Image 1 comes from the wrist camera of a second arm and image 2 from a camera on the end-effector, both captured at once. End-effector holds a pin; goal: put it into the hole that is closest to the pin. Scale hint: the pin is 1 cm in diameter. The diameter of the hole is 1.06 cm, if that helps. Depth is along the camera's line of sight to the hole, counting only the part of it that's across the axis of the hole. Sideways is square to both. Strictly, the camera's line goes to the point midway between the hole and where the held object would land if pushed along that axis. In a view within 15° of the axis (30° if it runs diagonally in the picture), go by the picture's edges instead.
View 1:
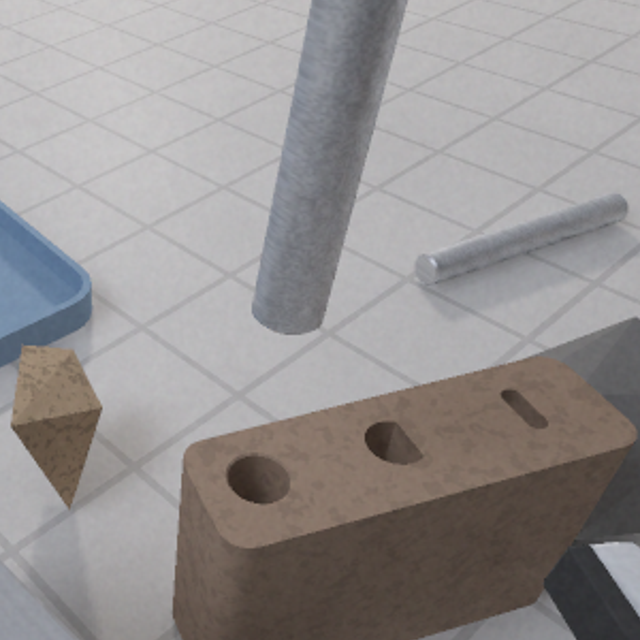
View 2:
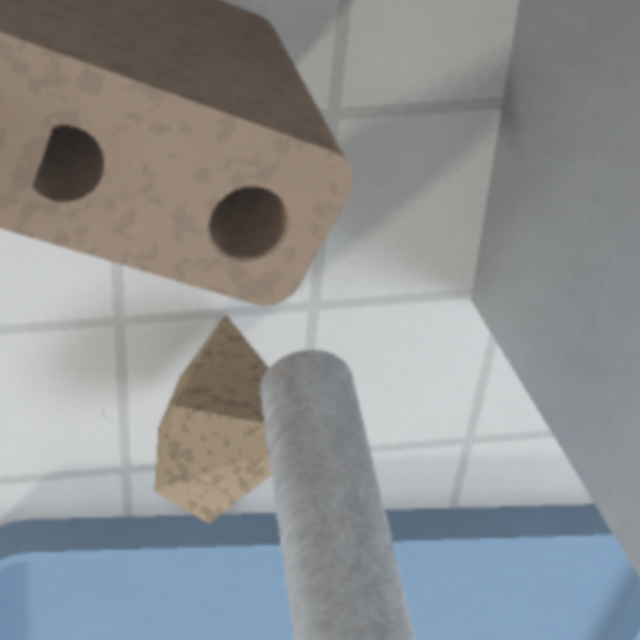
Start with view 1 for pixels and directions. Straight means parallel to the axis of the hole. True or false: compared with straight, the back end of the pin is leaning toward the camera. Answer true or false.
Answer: false
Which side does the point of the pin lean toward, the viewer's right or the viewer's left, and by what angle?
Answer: The viewer's left, 3°
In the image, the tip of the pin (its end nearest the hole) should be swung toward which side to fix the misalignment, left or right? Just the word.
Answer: right
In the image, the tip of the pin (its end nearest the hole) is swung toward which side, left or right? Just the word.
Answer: left
